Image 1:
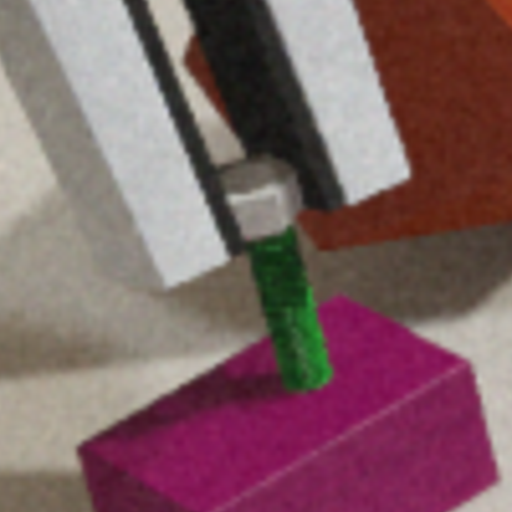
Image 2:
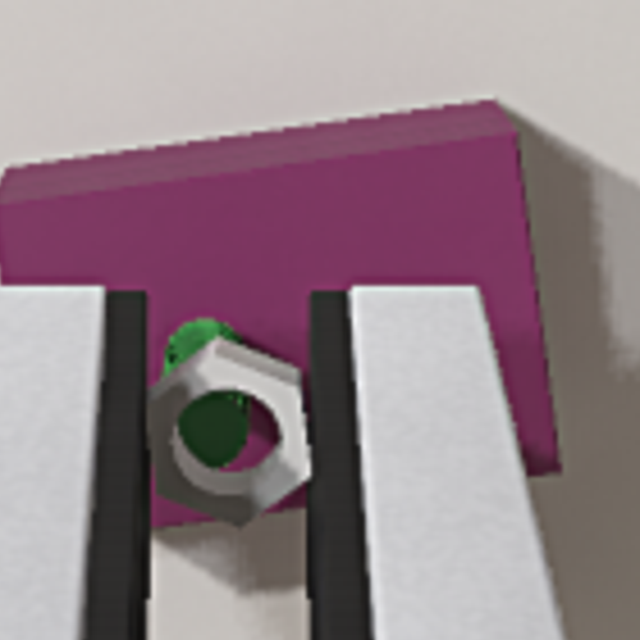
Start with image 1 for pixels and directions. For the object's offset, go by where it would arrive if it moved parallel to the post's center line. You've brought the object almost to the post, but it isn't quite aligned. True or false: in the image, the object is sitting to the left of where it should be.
True
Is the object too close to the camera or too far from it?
Too close
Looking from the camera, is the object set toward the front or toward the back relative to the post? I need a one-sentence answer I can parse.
It is set toward the front.
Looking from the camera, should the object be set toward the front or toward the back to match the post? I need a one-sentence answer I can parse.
It should be set toward the back.
